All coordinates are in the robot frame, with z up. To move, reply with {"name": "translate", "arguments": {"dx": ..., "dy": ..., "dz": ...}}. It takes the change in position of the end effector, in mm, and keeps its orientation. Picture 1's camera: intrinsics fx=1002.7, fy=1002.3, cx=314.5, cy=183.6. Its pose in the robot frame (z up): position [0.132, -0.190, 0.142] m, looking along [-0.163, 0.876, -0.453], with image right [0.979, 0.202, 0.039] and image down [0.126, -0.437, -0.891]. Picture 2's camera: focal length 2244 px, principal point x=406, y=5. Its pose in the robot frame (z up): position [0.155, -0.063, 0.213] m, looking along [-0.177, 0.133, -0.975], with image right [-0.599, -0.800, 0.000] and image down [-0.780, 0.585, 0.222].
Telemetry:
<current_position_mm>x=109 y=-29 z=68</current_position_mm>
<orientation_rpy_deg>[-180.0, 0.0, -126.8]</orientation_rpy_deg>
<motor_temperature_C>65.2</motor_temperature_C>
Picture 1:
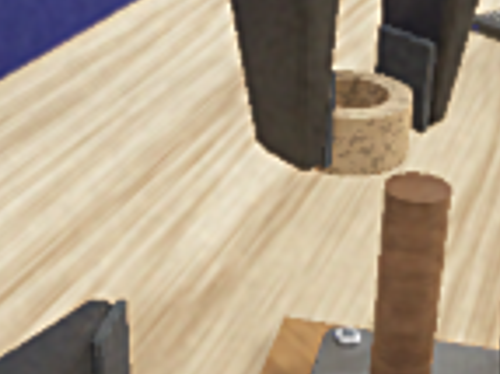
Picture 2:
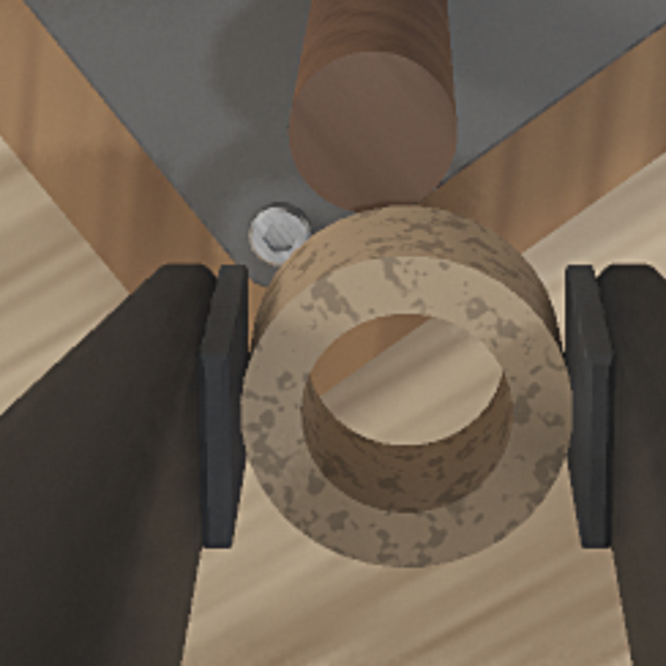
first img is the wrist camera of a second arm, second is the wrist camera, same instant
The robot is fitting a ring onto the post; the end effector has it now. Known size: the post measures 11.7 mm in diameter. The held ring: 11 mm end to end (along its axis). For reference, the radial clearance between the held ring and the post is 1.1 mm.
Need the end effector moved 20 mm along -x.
{"name": "translate", "arguments": {"dx": -20, "dy": 0, "dz": 0}}
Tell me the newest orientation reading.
[-180.0, 0.0, -126.8]
